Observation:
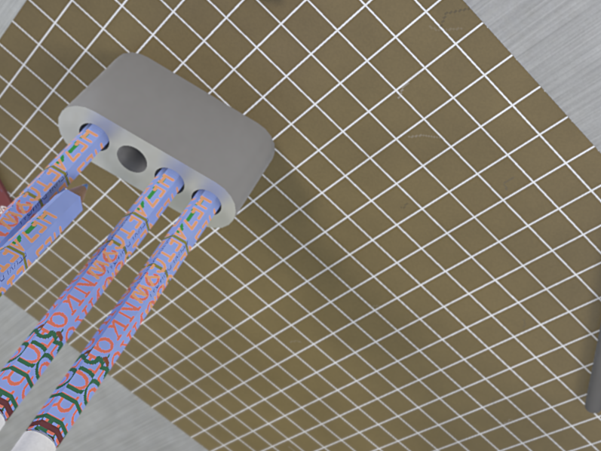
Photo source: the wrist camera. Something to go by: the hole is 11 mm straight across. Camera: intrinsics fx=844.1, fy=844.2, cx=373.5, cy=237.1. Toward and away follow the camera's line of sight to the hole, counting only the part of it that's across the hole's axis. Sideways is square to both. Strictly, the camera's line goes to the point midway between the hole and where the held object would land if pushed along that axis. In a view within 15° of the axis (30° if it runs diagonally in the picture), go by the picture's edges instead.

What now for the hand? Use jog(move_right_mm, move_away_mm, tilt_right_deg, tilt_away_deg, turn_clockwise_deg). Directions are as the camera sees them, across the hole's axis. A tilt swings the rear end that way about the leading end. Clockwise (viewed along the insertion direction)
jog(5.4, 0.0, 2, 15, 0)
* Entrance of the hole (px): x=132, y=159
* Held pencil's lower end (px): x=86, y=184
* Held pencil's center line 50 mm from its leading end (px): x=8, y=263
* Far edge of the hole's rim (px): x=124, y=167
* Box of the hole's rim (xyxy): [117, 145, 147, 172]
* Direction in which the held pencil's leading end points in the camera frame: [0.12, -0.47, 0.87]
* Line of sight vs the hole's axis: 48°
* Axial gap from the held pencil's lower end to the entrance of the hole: 21 mm
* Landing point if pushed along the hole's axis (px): x=118, y=148
